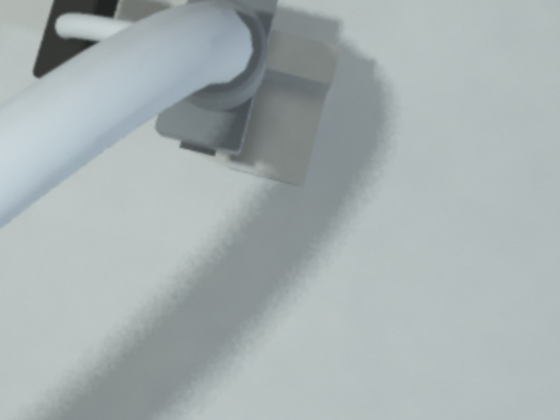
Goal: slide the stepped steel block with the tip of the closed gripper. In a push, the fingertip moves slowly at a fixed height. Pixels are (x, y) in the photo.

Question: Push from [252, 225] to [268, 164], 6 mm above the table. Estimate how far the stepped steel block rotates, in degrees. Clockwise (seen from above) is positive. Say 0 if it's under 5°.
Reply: 0

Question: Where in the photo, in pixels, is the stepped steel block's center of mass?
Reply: [287, 89]

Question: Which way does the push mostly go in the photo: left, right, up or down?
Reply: up
